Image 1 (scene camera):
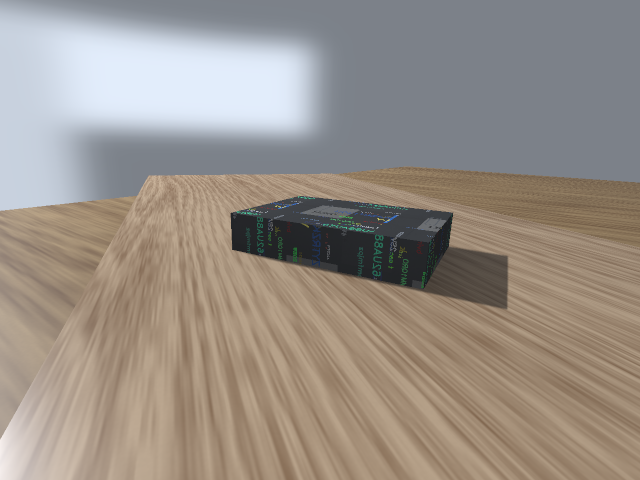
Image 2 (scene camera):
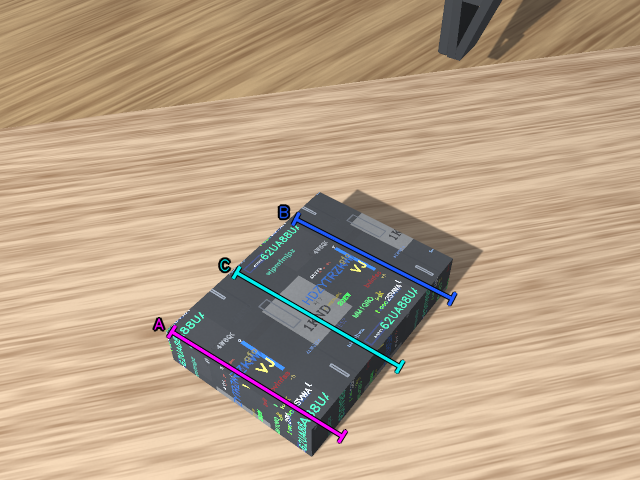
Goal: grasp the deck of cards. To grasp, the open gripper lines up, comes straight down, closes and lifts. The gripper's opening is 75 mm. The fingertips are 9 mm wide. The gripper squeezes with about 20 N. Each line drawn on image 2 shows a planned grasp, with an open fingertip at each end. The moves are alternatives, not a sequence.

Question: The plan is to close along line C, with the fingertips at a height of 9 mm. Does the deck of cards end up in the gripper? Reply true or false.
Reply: true

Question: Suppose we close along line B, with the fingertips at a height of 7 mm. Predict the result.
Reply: It's held firmly, and lifts cleanly.
